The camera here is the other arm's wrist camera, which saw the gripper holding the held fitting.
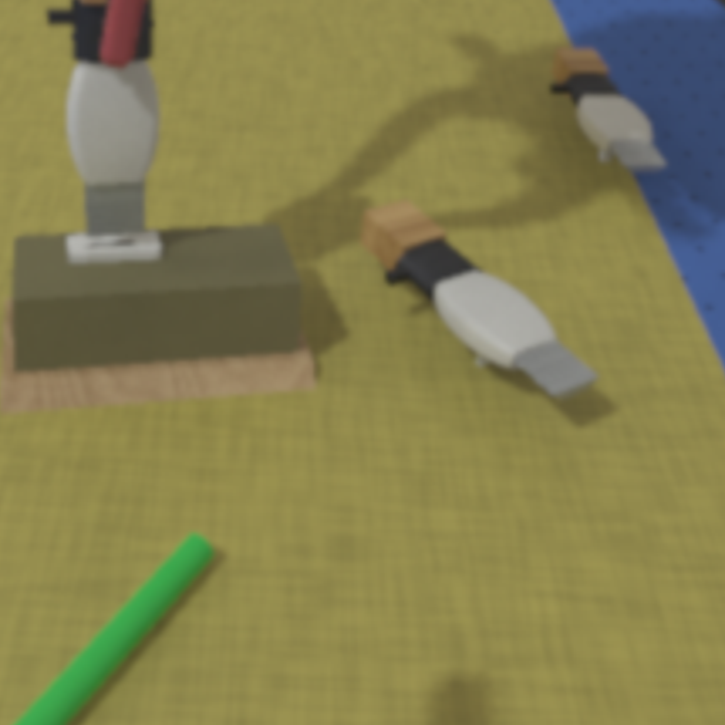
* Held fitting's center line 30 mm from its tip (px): (113, 103)
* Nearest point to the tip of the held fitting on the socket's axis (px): (113, 228)

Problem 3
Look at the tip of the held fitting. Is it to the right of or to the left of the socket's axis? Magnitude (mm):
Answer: Right, 0.2 mm

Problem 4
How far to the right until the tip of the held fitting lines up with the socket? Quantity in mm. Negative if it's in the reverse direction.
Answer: -0.2
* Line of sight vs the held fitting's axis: 64°
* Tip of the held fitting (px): (114, 233)

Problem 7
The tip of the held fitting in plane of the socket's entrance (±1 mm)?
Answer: No
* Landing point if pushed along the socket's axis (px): (114, 248)
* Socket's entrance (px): (113, 242)
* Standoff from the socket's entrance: 3.5 mm

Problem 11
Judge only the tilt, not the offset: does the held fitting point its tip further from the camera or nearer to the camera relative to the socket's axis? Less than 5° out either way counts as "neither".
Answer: neither

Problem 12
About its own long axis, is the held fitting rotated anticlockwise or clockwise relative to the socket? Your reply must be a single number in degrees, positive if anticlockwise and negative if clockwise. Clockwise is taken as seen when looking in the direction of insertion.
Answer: 5

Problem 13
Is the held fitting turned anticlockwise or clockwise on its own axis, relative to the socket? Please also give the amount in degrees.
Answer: Anticlockwise, 5°
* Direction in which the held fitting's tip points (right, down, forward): [-0.06, 0.94, 0.35]
